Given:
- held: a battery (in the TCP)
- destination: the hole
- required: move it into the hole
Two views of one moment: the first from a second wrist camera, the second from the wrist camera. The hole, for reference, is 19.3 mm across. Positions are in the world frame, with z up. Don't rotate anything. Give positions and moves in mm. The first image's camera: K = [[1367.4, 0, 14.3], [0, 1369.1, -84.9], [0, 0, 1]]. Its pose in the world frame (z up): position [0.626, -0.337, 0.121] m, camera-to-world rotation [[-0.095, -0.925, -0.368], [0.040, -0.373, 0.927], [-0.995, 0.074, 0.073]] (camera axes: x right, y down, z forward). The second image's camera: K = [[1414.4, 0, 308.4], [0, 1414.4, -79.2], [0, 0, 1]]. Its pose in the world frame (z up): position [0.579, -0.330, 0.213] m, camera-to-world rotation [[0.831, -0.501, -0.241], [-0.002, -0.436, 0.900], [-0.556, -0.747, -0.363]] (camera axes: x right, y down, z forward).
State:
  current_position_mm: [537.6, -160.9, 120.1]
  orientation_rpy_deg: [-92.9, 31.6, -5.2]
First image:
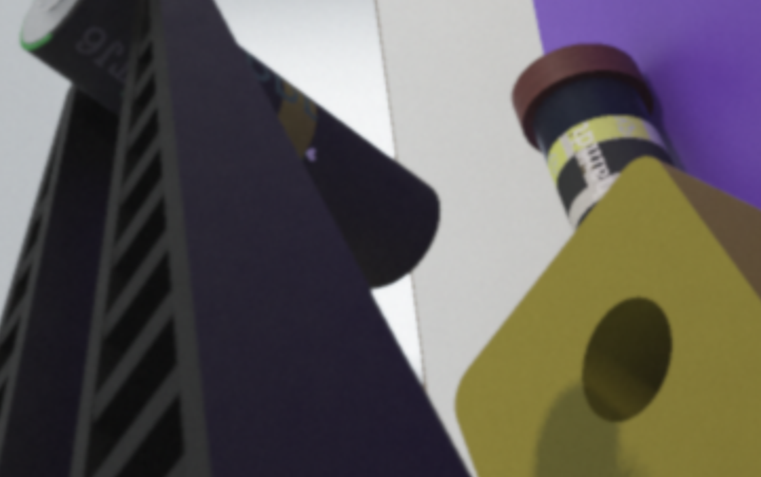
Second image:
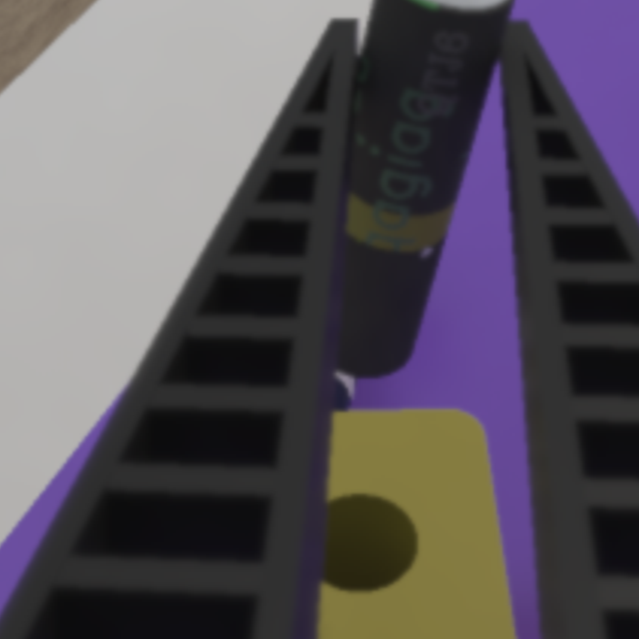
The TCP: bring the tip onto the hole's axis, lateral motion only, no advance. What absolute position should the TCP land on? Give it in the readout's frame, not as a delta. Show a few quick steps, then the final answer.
Now at [537.6, -160.9, 120.1]
Move by [-0.4, -4.5, 0.2]
x: 537.6 - 0.4 = 537.2
y: -160.9 - 4.5 = -165.4
z: 120.1 + 0.2 = 120.3
Final answer: [537.2, -165.4, 120.3]
